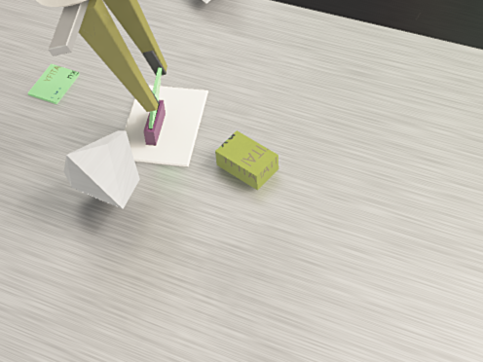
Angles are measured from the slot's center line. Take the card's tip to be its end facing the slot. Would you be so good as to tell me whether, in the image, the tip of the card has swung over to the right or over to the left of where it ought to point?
It has swung 9.7° over to the left.

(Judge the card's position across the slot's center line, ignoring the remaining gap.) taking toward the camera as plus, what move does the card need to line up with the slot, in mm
-4.8 mm
